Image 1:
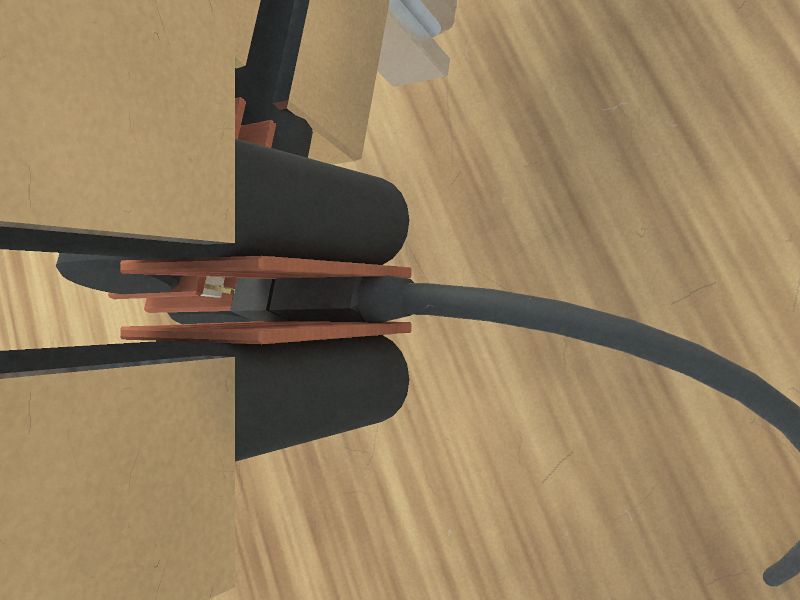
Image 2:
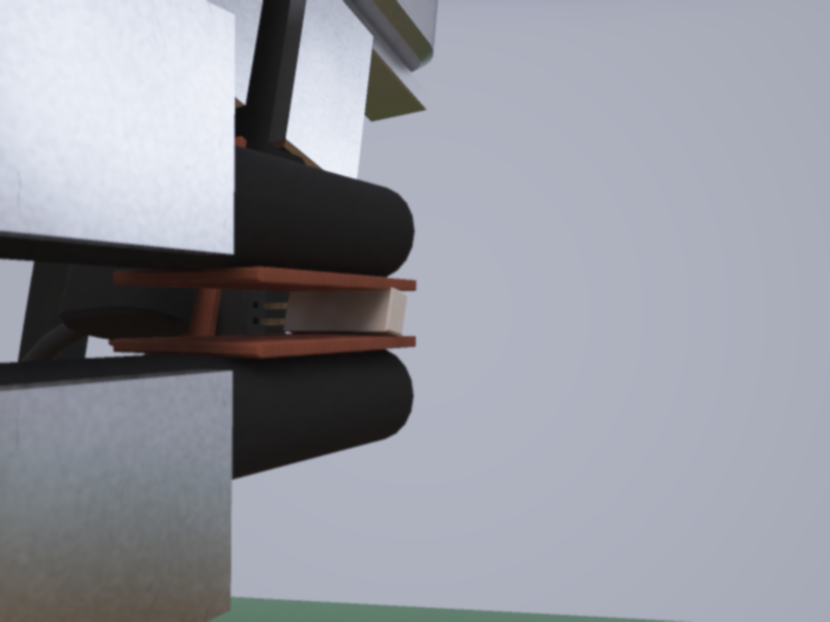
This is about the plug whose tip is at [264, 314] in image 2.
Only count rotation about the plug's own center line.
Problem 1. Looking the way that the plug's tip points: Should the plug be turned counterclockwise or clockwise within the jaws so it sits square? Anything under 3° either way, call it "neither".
Counterclockwise
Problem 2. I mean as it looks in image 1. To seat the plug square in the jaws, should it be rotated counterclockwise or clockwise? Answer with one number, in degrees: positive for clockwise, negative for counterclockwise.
13
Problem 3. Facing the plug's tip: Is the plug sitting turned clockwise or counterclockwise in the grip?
Counterclockwise
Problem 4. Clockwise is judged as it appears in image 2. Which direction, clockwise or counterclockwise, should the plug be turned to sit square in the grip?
Counterclockwise
